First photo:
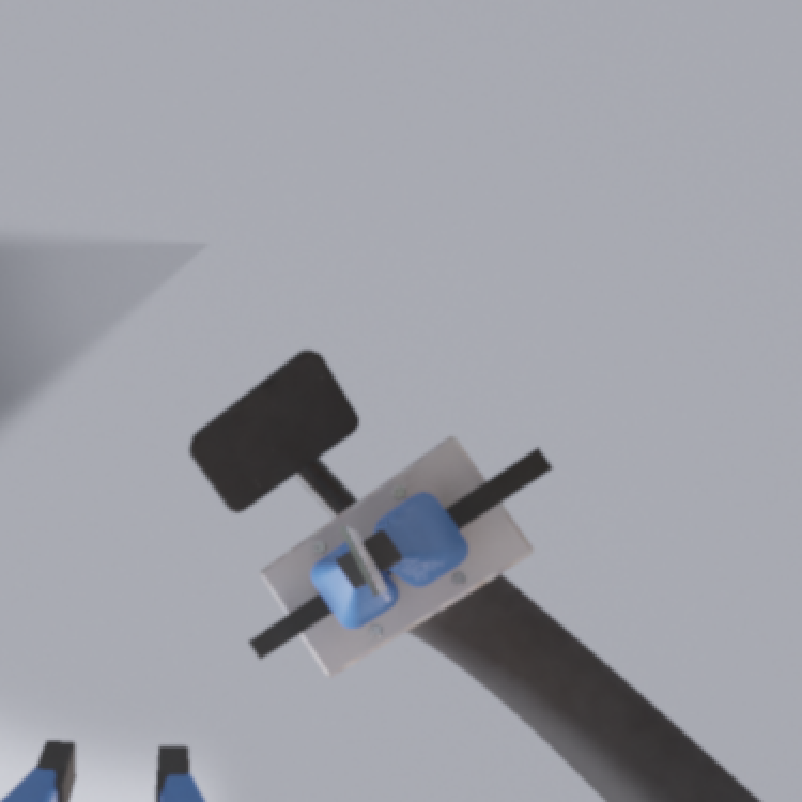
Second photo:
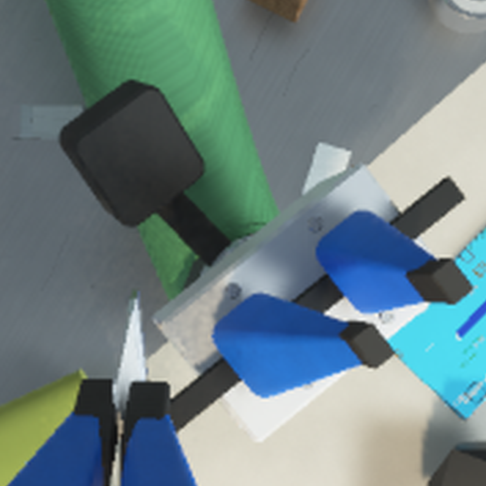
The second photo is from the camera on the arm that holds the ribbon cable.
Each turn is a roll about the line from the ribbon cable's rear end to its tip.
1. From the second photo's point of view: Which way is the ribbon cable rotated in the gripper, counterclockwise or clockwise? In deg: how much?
Counterclockwise, 7 deg
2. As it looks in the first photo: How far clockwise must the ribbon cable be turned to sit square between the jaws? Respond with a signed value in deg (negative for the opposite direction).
-7
